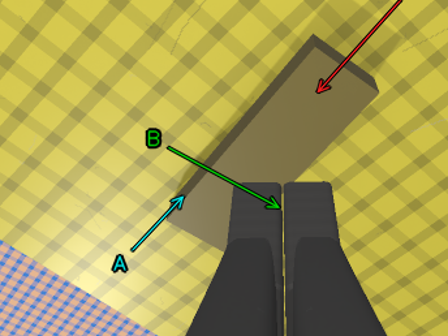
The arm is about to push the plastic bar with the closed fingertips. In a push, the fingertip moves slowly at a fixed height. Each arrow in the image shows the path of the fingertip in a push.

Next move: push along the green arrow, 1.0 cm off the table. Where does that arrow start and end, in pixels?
From [168, 147] to [278, 207]

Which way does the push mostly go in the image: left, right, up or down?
right

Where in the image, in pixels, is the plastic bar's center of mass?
[265, 152]

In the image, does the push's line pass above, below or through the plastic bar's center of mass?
Below it

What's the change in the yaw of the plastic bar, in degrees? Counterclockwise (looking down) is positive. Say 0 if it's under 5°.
44
